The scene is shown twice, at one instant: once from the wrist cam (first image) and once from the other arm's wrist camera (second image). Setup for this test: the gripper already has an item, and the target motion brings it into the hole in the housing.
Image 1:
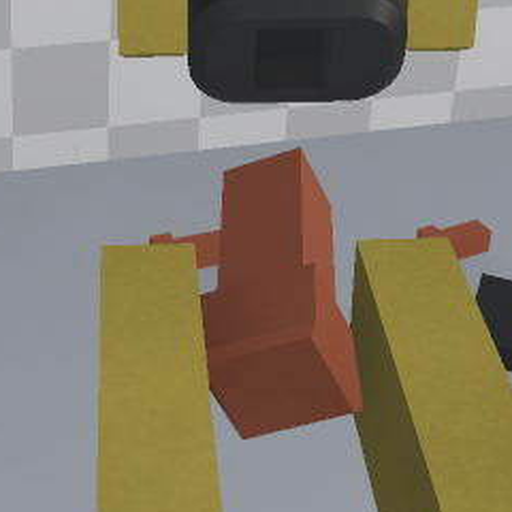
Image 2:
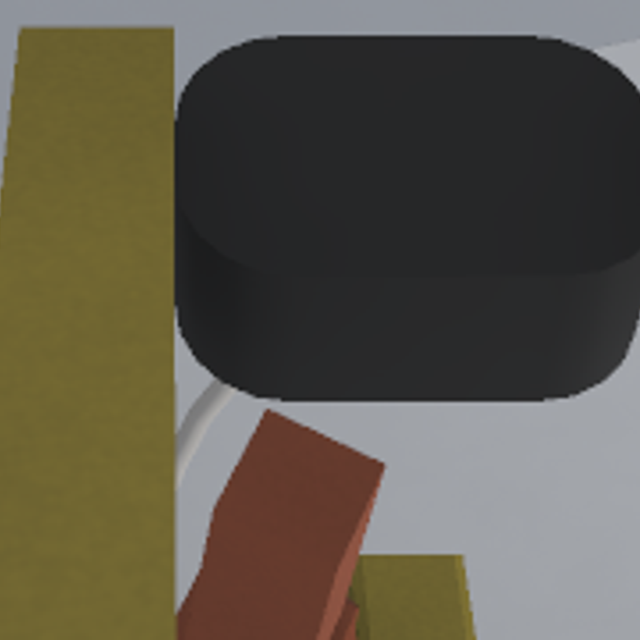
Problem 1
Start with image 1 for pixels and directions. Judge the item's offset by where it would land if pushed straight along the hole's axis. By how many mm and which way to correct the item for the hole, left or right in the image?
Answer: 5 mm right

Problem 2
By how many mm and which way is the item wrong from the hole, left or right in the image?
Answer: 5 mm left

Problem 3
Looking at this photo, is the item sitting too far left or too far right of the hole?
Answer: It's sitting too far left.

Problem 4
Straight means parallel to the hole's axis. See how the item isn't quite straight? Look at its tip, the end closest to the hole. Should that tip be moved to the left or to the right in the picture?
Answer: Left

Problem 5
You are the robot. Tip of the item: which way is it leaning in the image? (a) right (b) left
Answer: a

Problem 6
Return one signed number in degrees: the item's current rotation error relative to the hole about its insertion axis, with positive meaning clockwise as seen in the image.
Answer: -26

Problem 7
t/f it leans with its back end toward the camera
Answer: true

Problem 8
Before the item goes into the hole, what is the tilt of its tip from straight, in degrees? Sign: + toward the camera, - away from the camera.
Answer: -4°

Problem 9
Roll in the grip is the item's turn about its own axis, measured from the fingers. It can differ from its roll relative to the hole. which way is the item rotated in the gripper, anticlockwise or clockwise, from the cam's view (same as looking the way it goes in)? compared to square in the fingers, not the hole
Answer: anticlockwise

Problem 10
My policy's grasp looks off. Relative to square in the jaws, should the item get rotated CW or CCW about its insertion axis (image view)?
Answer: CW
